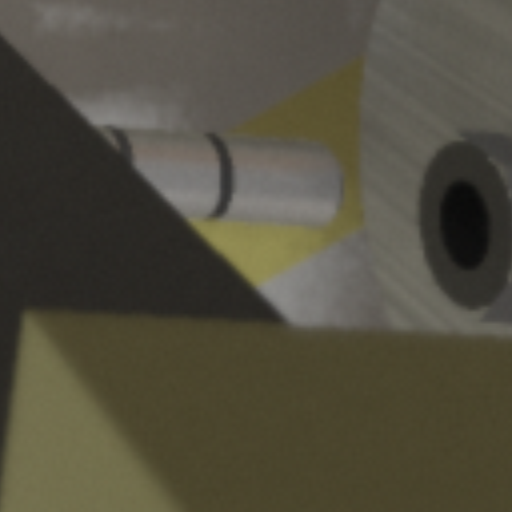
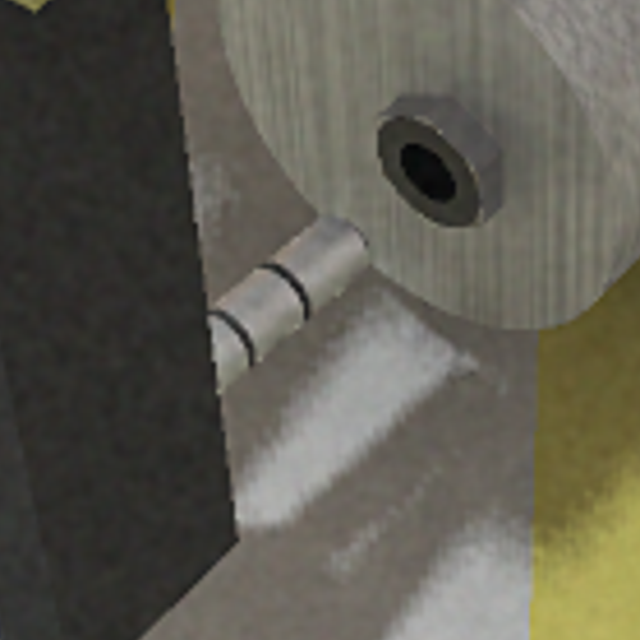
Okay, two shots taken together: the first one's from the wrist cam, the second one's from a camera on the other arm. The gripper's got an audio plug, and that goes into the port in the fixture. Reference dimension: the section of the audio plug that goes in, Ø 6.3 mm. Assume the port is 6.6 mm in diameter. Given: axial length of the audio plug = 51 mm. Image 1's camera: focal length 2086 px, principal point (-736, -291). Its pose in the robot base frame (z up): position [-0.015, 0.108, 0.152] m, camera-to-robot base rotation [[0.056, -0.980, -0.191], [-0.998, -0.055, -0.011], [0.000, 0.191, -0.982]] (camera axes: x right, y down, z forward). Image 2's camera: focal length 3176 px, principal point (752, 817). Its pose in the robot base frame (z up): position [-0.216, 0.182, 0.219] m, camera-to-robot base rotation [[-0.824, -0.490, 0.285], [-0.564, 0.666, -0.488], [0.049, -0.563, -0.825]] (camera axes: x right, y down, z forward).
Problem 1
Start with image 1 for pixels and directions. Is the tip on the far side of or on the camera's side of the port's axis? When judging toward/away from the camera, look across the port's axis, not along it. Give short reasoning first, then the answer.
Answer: Image 1: tip at (327, 184), port at (465, 224)
Image 2: tip at (349, 239), port at (428, 172)
Let g be the gap along the axis, d the offset away from image 1's camera, and s the offset downward in image 1
s ≈ -2.4 mm
In image 1 it looks 8.8 mm out along the axis: 0.86 g + 0.51 d = 8.8
In image 2 it looks -0.4 mm across the axis (down is positive): 0.83 d + 0.56 s = -0.4
Solving: g = 9.6 mm, d = 1.1 mm
So: far side

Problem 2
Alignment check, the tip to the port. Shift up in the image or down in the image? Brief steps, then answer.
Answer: Tip at (327, 184), port at (465, 224)
Gap along the axis ≈ 9.6 mm
Pushed straight in, it lands at (454, 191)
Its miss has a component of 32.7 px up in the image
Scale that way ≈ 13.82 px/mm
Offset = 32.7 / 13.82 = 2.4 mm
So: down
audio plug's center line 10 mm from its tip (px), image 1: (198, 175)
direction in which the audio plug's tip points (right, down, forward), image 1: [1.00, 0.08, 0.05]
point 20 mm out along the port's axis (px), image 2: (291, 299)
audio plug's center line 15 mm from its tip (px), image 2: (240, 329)
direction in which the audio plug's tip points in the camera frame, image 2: [0.59, -0.63, 0.51]
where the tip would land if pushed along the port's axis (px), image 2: (413, 179)
